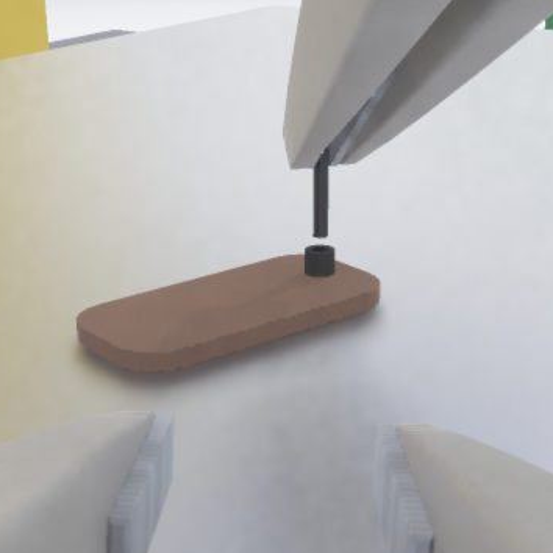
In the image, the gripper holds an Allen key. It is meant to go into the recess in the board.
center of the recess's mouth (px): (319, 249)
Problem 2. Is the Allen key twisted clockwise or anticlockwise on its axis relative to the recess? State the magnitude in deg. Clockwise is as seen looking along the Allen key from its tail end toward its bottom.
Hard to tell from this view: probably between 44.0° clockwise and 1.0° clockwise. I'd look again from closer, or from another side.
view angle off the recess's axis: 71.7°
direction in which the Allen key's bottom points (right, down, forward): [0.02, 0.91, 0.42]
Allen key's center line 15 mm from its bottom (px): (321, 173)
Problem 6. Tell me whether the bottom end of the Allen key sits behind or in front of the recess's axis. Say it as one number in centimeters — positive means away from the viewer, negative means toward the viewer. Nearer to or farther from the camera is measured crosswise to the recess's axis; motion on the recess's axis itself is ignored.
+0.3
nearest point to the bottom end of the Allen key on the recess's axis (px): (319, 240)
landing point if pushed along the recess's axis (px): (320, 244)
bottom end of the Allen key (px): (320, 236)
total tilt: 0.2°
